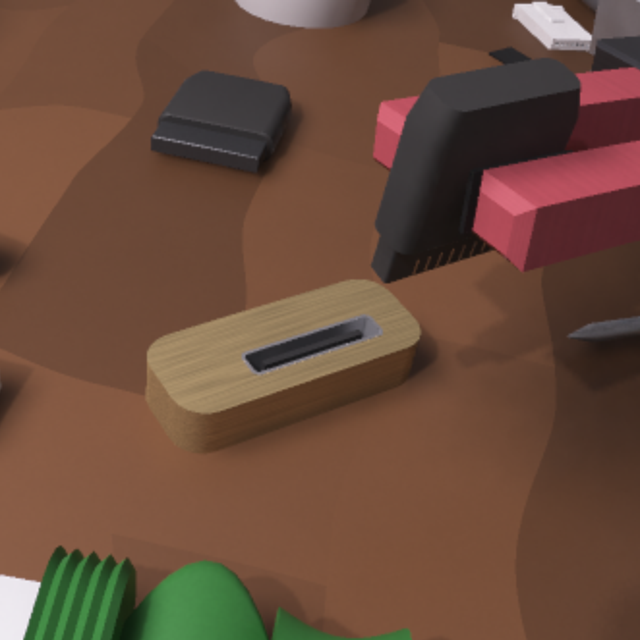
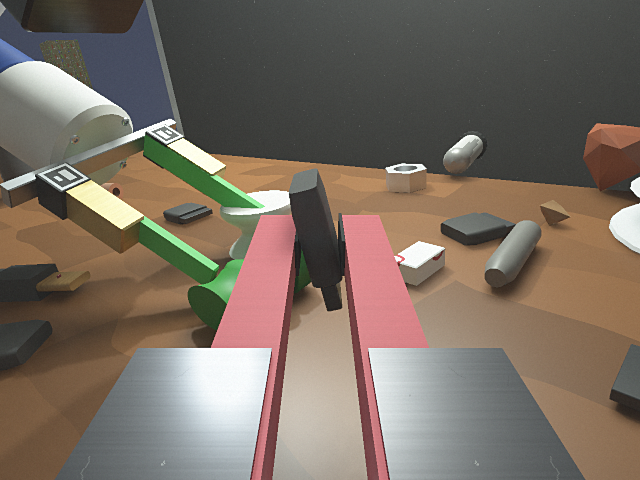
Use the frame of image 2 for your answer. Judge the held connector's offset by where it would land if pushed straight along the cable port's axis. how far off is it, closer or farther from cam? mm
closer, 10.9 mm
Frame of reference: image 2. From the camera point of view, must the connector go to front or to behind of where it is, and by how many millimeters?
To behind, 10.9 mm
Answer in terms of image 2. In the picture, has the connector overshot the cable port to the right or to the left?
It has overshot to the left.
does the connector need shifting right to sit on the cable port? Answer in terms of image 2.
yes
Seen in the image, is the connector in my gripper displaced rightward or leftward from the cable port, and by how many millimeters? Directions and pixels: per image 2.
Leftward, 15.8 mm
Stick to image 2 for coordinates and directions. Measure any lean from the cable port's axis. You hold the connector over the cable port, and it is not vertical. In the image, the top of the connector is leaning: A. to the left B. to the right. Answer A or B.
A
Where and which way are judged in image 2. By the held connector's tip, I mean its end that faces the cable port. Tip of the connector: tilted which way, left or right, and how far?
8° to the right
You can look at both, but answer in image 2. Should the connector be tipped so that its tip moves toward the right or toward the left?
Its tip should move toward the left.
